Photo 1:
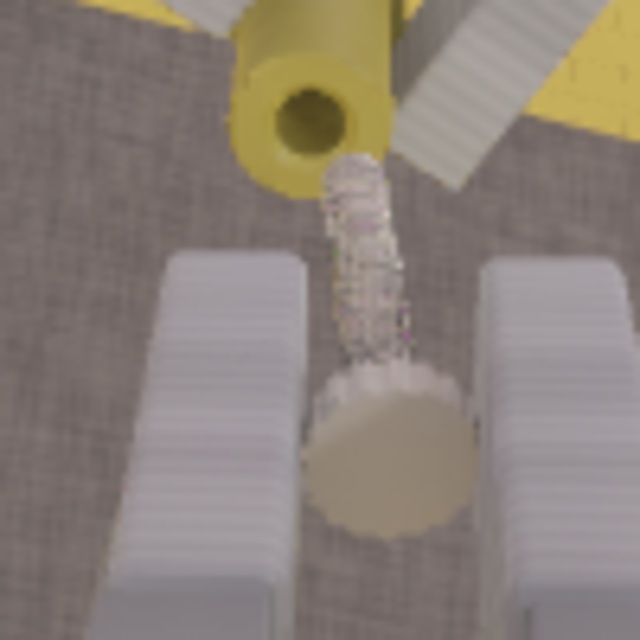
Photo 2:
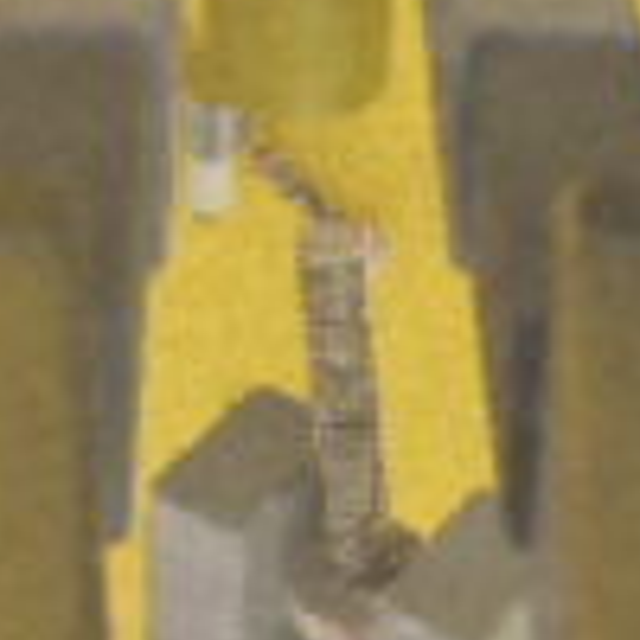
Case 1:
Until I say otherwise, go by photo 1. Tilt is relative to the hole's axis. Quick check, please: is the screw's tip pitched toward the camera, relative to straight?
Yes

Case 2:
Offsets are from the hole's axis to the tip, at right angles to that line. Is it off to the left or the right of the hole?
right

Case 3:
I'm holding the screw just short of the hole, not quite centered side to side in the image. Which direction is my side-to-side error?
Rightward.

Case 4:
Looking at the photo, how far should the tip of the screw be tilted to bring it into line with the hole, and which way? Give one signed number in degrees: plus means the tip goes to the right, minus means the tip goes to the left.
5°

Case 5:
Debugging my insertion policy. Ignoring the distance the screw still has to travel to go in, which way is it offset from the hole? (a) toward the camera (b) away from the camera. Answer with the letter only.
a
